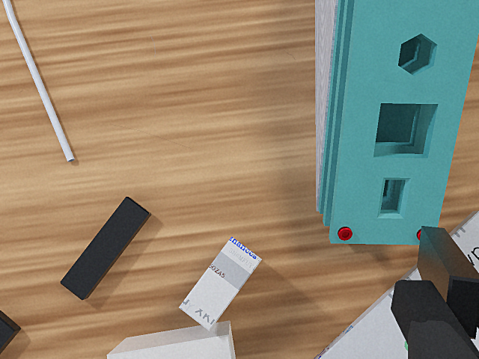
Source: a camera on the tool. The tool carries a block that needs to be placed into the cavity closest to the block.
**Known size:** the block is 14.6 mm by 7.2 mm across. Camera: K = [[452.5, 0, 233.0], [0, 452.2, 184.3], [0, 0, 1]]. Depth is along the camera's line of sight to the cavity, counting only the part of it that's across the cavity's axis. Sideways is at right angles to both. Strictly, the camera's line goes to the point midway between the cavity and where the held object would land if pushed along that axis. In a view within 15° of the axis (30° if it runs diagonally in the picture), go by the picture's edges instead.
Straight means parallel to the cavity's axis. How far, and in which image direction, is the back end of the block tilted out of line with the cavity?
3° to the left

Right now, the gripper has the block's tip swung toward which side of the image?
Right

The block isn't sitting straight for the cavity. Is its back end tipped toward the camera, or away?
Toward

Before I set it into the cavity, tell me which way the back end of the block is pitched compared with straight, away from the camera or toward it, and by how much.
Toward the camera by 21°
